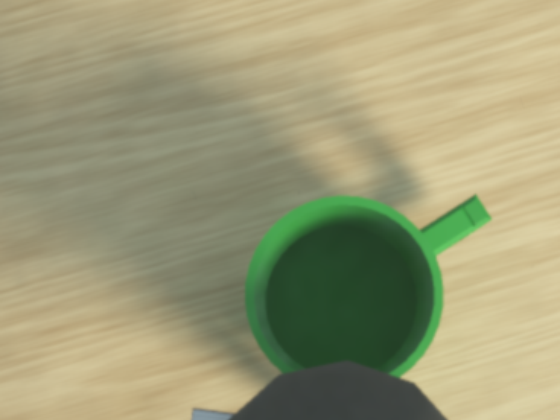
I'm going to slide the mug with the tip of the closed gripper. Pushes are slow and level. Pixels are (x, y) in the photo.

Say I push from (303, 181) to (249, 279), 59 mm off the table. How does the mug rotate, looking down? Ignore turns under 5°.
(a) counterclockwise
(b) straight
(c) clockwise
a

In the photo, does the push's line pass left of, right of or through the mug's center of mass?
Left of it

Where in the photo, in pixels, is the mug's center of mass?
(354, 291)

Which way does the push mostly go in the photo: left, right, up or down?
down
